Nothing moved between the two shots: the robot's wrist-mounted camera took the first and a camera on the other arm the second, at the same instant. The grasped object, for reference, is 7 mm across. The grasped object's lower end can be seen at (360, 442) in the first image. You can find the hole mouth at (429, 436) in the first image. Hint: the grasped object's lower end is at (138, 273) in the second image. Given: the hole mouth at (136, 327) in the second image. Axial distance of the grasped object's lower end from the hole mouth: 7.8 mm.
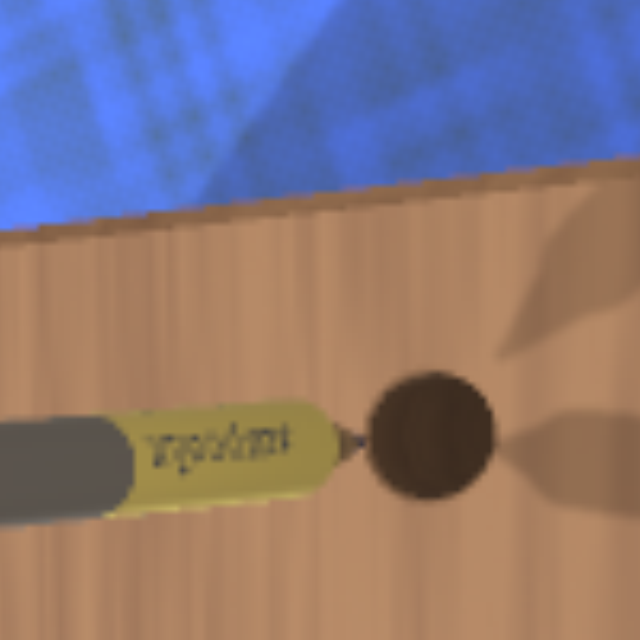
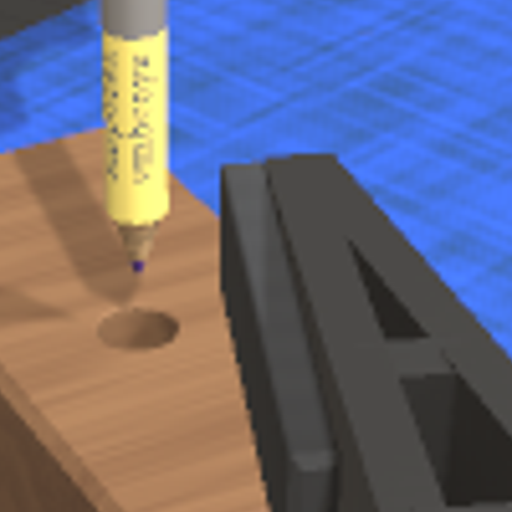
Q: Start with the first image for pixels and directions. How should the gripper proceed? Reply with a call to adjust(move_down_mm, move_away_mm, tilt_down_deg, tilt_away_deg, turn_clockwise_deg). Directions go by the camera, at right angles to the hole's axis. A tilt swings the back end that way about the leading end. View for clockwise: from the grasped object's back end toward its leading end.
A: adjust(0.0, -0.6, 0, 0, 0)
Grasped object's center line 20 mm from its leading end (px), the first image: (194, 457)
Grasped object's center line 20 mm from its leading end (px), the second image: (135, 120)
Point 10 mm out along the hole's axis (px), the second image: (135, 254)
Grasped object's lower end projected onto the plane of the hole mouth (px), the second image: (139, 329)
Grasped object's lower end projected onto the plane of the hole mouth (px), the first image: (421, 437)
